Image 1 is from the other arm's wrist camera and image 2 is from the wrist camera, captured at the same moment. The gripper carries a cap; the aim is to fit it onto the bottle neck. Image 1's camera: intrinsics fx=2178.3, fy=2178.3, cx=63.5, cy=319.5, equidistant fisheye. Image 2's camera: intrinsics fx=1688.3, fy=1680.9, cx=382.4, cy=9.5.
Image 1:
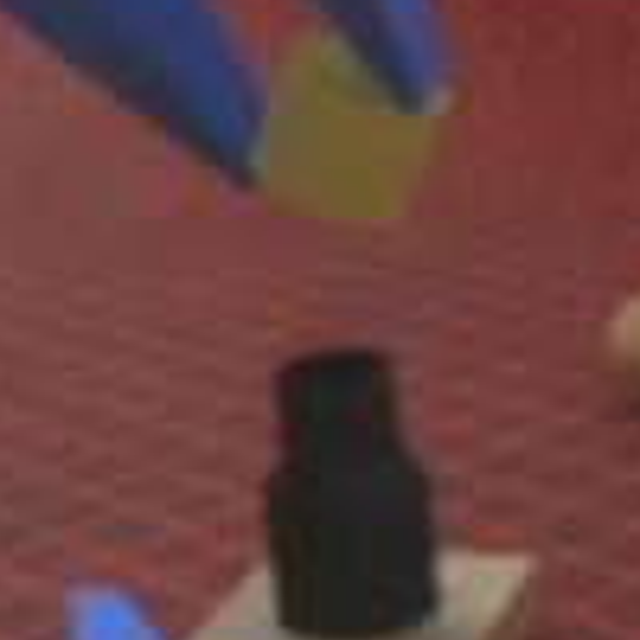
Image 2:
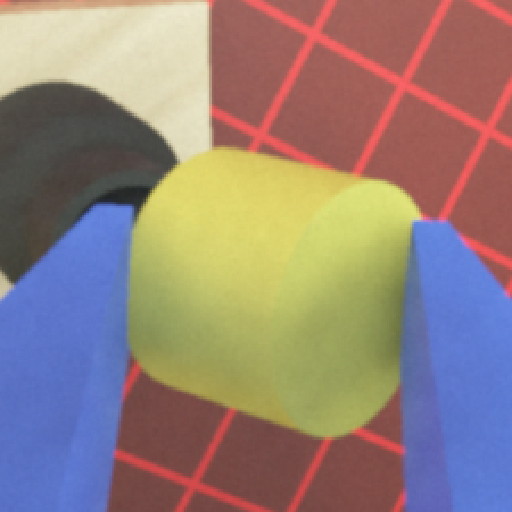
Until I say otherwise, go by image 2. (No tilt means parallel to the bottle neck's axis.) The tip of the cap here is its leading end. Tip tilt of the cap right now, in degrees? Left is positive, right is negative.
+29°
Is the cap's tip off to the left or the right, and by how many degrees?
The left, 29°
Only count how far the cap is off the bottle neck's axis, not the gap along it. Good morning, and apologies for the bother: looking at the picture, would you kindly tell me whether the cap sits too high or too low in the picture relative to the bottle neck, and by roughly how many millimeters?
Too high, by 5.0 mm
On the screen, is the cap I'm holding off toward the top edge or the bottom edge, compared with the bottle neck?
top
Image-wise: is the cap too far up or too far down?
Too far up
